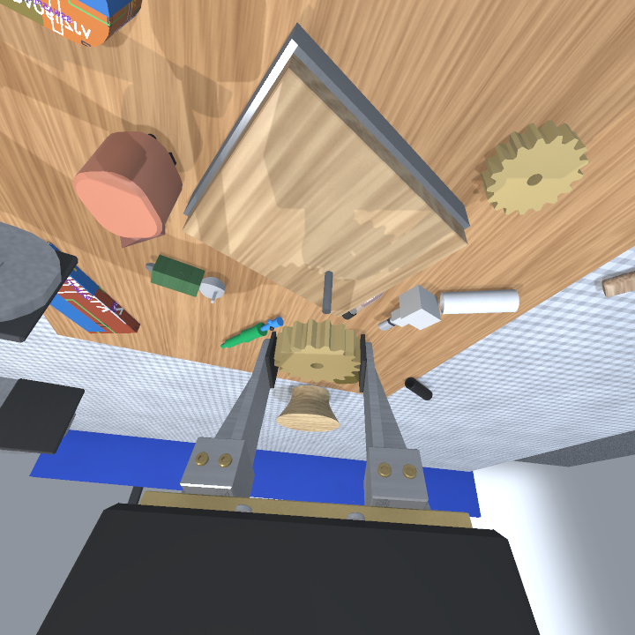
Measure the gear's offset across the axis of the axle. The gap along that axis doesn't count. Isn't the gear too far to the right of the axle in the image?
No

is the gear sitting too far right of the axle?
no

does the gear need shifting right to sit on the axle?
yes

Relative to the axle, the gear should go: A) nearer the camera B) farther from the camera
B
